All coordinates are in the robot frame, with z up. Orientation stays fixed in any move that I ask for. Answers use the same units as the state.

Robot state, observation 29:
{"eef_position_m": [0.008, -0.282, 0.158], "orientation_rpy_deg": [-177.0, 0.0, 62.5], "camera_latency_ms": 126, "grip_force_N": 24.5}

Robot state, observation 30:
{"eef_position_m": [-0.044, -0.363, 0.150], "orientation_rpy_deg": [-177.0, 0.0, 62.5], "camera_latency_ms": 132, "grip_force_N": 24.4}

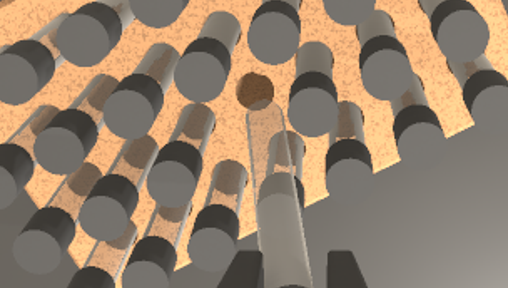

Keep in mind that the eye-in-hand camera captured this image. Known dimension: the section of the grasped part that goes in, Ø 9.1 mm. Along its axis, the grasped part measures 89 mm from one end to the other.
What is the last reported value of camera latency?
132 ms
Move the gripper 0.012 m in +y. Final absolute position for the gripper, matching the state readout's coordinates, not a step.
[-0.044, -0.351, 0.150]
